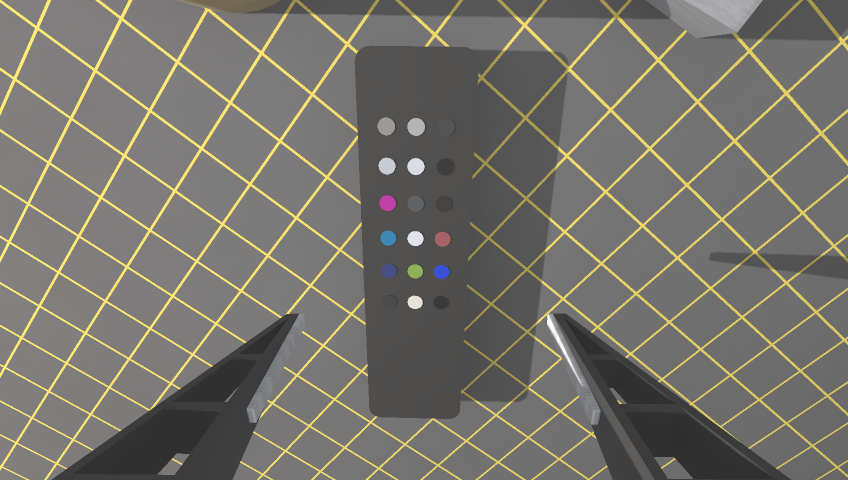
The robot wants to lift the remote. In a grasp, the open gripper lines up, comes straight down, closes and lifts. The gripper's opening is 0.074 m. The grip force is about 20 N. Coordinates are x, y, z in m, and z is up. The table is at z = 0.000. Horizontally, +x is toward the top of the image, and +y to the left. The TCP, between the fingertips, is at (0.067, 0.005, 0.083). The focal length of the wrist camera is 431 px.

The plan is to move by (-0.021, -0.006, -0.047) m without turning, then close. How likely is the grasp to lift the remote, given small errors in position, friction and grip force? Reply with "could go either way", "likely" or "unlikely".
unlikely

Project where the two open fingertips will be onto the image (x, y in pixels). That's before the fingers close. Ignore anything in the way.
(355, 303) and (529, 303)

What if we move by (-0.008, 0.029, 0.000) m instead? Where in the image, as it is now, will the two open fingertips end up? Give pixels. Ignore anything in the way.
(216, 339) and (450, 339)

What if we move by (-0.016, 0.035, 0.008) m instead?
(188, 378) and (430, 379)

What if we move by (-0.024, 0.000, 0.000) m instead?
(312, 383) and (539, 384)

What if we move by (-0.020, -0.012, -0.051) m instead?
(369, 296) and (541, 295)

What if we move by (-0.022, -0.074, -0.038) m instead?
(518, 317) and (703, 317)

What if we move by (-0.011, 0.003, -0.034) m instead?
(323, 297) and (513, 297)

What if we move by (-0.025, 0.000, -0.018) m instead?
(325, 351) and (527, 351)

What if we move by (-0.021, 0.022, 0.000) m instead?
(245, 374) and (472, 375)
